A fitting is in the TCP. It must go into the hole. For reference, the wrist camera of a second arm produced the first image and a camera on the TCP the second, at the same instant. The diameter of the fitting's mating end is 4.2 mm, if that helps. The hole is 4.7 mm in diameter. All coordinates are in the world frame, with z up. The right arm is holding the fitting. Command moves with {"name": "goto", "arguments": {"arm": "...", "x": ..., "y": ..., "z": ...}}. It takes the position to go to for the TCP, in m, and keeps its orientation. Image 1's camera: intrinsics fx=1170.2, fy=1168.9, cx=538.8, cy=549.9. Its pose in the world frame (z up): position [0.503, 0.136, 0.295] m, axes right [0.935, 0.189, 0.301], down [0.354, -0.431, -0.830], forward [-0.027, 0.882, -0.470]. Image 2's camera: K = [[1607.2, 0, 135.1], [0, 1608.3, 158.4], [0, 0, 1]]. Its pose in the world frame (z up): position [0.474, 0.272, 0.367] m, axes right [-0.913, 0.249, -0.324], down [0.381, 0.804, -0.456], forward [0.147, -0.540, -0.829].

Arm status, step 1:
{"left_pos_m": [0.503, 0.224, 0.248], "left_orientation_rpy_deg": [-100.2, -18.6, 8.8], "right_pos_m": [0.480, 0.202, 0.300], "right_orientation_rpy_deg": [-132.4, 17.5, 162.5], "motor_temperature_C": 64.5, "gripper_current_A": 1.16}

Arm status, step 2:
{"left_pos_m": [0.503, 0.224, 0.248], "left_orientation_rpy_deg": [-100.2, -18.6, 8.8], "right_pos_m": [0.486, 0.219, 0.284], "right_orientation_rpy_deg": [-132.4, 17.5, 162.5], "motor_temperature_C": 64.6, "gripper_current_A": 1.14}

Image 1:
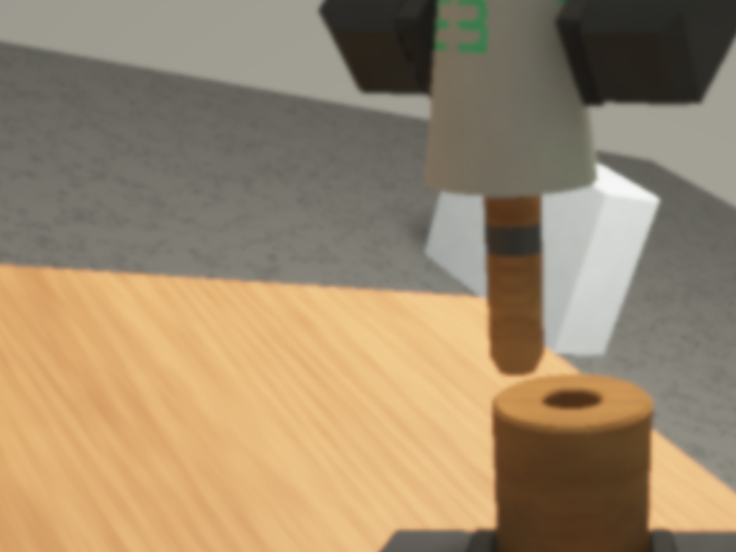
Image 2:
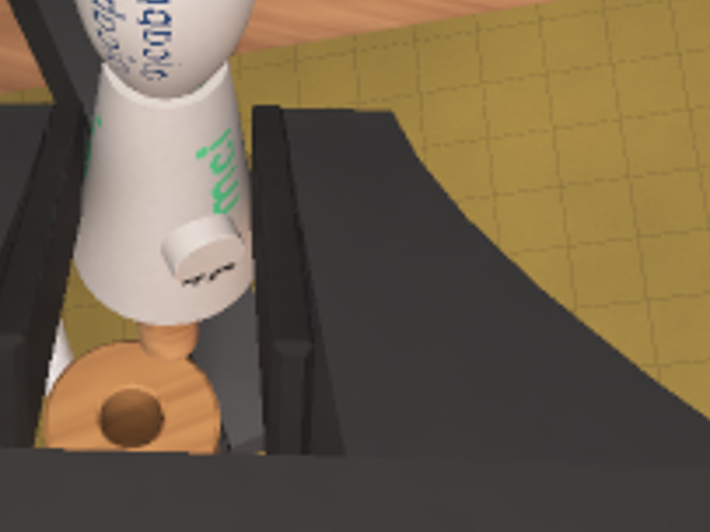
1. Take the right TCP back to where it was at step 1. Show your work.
Now at [0.486, 0.219, 0.284]
Move by [-0.006, -0.017, 0.016]
x: 0.486 - 0.006 = 0.480
y: 0.219 - 0.017 = 0.202
z: 0.284 + 0.016 = 0.300
Final answer: {"name": "goto", "arguments": {"arm": "right", "x": 0.480, "y": 0.202, "z": 0.300}}
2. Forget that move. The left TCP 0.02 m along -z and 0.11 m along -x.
{"name": "goto", "arguments": {"arm": "left", "x": 0.393, "y": 0.224, "z": 0.228}}
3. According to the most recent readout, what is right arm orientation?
[-132.4, 17.5, 162.5]
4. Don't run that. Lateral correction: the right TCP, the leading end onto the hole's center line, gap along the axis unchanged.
{"name": "goto", "arguments": {"arm": "right", "x": 0.489, "y": 0.222, "z": 0.285}}
